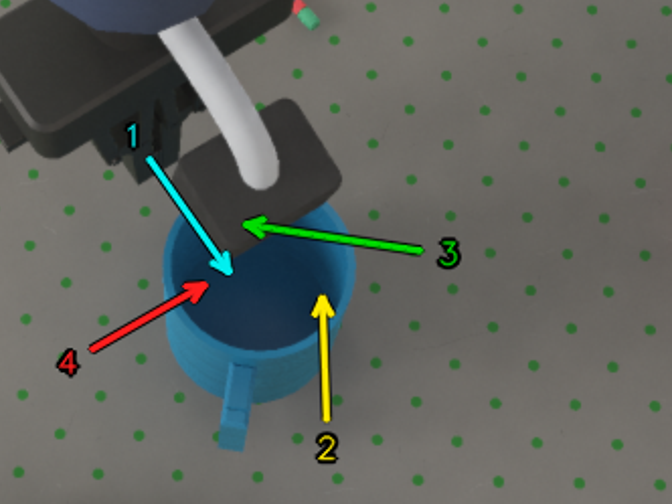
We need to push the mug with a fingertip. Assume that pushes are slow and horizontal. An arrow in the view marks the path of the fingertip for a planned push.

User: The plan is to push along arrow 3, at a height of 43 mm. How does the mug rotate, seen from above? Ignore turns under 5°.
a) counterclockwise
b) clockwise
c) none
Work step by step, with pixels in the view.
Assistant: The push goes from (419, 250) to (246, 224).
In the view, it goes mostly left.
The center of mass is at (252, 311).
The push's line passes above the center of mass.
Pushing left, above the center of mass, turns it counterclockwise.
Answer: a
